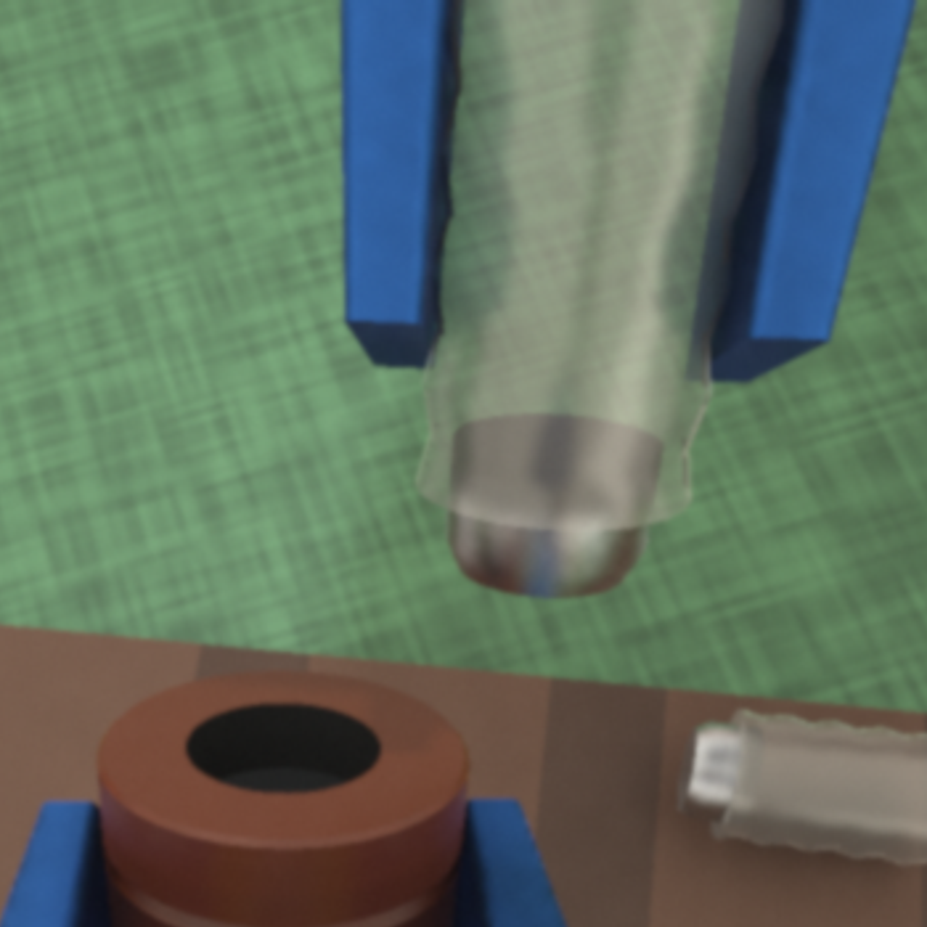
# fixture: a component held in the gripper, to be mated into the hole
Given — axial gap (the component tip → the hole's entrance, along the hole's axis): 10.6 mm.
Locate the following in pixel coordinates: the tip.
[540, 567]
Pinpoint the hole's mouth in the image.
[283, 745]
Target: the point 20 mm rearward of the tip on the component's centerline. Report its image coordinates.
[583, 240]
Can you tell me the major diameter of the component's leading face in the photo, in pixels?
168
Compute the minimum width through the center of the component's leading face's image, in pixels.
57
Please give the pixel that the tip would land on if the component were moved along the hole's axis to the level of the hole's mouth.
[522, 707]
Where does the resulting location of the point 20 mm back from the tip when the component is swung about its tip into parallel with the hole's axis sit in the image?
[583, 240]
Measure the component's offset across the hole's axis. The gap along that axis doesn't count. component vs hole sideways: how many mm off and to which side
17.0 mm, right
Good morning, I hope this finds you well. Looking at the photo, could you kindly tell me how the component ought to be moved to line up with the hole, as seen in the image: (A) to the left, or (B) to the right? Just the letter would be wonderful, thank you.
A
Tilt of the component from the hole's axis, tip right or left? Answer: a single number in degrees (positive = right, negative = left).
0
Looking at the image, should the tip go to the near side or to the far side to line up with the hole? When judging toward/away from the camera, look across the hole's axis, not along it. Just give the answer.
Near side
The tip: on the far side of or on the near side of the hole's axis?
Far side
